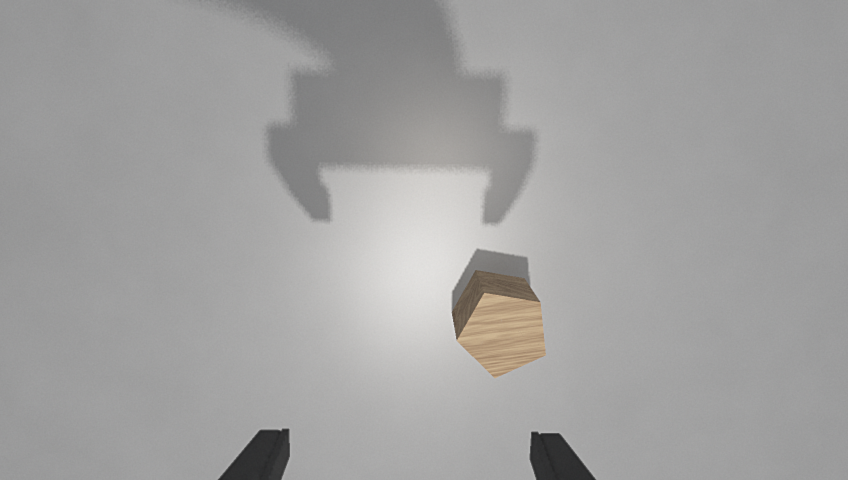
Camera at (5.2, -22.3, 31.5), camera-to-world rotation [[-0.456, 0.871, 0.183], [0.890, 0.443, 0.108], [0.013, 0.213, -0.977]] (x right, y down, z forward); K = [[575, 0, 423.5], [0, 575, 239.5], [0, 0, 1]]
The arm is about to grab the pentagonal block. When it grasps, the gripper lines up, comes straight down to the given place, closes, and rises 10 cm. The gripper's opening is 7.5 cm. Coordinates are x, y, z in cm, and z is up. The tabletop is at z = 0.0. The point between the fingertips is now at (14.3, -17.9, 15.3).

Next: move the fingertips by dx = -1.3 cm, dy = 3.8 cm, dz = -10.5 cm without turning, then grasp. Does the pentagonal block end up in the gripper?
No.

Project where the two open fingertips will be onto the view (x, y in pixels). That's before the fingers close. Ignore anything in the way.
(417, 334) and (569, 337)

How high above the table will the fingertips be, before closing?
4.8 cm
